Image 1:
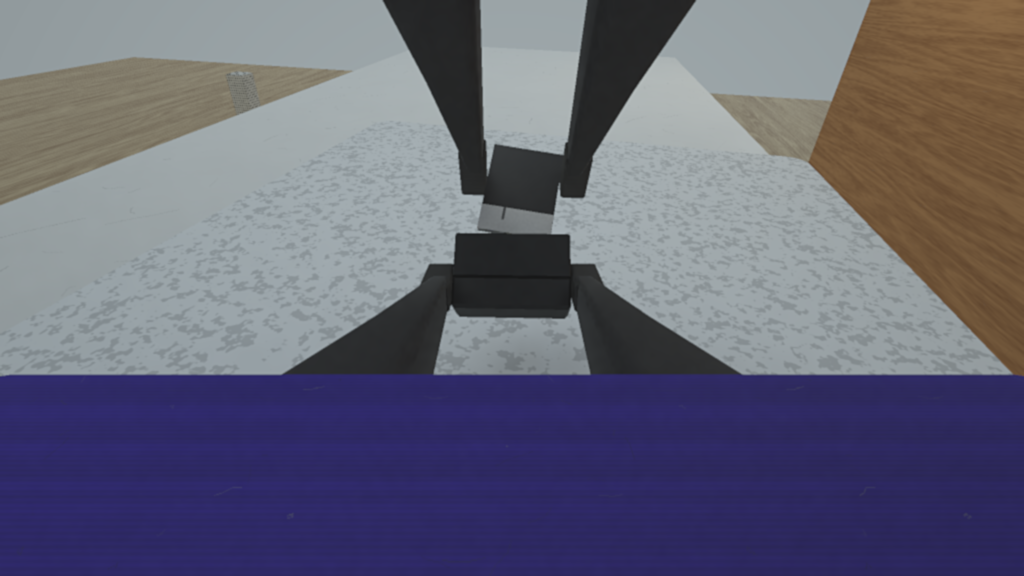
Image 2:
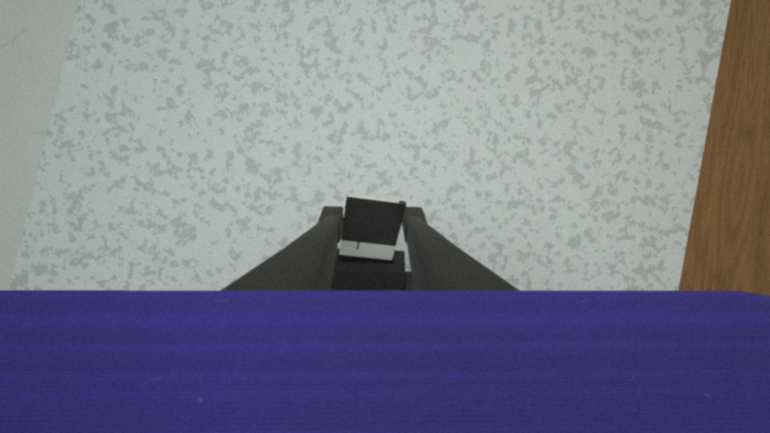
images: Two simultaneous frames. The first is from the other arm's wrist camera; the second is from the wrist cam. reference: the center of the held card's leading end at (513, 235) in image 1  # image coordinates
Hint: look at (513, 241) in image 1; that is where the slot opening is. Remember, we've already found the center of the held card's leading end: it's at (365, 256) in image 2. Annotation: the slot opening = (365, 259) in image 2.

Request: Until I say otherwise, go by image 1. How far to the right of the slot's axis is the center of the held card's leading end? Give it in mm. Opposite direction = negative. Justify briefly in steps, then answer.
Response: Leading end at (513, 235), slot at (513, 241)
Gap along the axis ≈ 2.1 mm
Pushed straight in, it lands at (513, 241)
Its miss has a component of 0.0 px to the left
Scale that way ≈ 3.09 px/mm
Offset = 0.0 / 3.09 = 0.0 mm
Answer: 0.0
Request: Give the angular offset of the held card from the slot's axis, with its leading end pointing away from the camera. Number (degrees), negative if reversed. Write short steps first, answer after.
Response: Leading end at (513, 235)
30 mm back along its center line: (527, 155)
If it were straight, that would be at (515, 154)
The difference has a component of 0.3 px further from the camera
At about 1.62 px/mm, that's 0.3 / 1.62 = 0.2 mm
Its back end leans asin(0.2 / 30) = 0° that way
Answer: 0
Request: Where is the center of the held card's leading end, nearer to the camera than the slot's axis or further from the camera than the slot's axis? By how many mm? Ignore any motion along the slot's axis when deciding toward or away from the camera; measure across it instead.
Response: 0.0 mm
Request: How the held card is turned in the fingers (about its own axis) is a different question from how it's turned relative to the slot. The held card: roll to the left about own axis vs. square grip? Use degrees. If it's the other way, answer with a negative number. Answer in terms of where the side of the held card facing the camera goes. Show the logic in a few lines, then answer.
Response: Across its leading end, its midline runs from (476, 229) to (549, 241)
Square in the fingers, that would run from (476, 229) to (549, 241)
So it's rolled about 0°
Answer: 0
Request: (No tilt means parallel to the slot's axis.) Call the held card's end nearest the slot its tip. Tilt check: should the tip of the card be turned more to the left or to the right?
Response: right
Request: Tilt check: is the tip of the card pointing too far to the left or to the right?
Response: left
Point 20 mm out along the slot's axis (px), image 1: (514, 186)
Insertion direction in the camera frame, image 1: [-0.02, 0.96, -0.29]
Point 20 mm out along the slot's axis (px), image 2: (365, 225)
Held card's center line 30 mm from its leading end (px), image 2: (376, 202)
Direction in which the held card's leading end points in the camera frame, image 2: [-0.17, 0.78, 0.61]
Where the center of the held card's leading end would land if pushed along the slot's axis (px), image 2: (365, 259)
